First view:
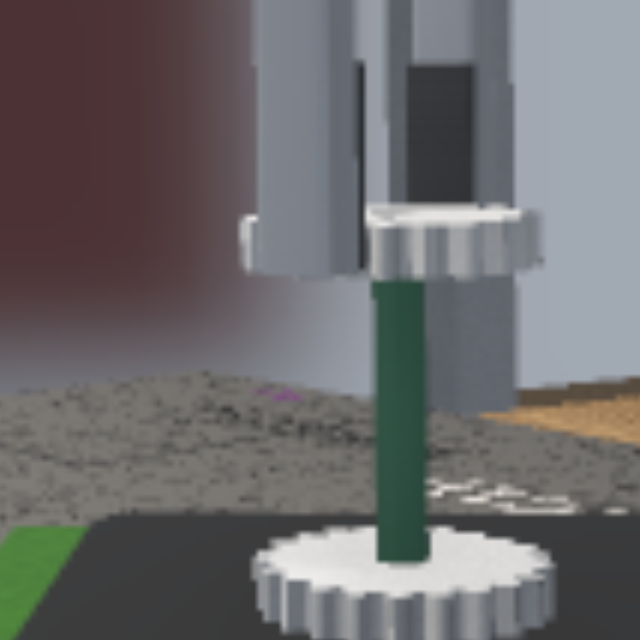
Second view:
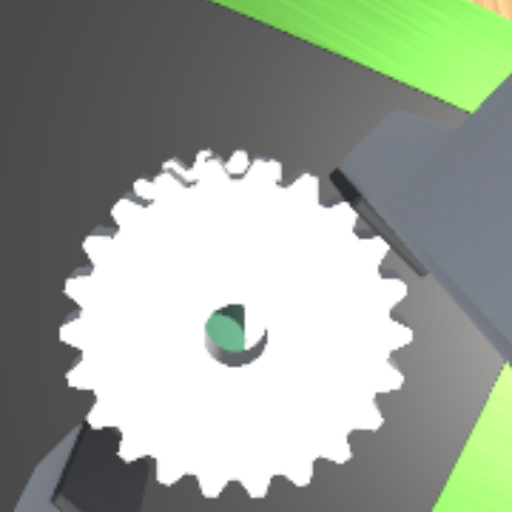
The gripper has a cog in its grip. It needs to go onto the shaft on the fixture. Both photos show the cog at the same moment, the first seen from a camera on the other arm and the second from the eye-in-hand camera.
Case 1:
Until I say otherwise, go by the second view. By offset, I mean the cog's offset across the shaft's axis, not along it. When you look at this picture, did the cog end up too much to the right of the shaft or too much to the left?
right

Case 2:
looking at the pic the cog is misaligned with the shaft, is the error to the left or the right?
to the right

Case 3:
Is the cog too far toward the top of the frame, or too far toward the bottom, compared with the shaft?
Too far toward the top

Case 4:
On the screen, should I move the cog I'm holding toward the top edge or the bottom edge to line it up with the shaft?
bottom

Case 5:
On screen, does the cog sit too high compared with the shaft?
Yes
